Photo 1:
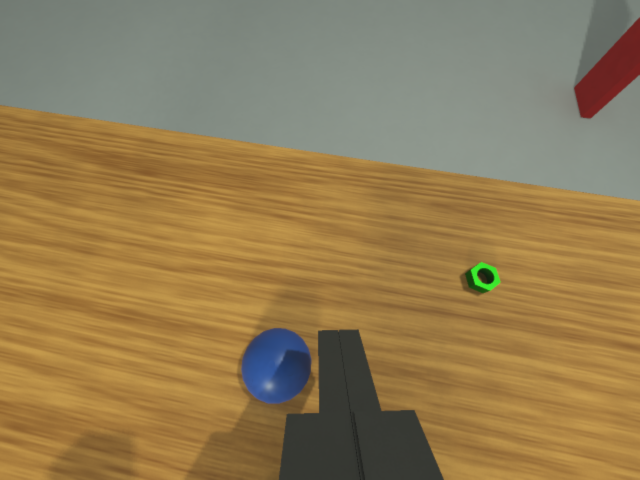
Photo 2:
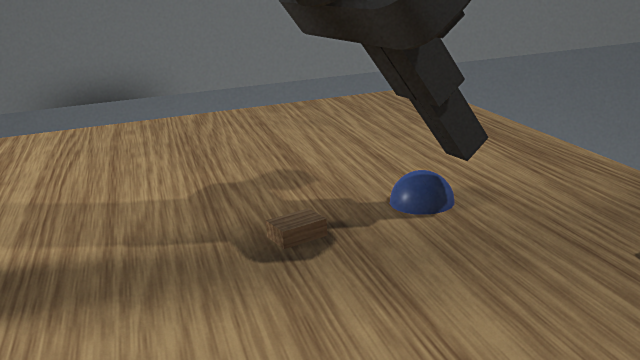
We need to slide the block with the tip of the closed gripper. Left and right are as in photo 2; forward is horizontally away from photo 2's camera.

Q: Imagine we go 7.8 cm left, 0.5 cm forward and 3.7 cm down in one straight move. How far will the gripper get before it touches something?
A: All the way
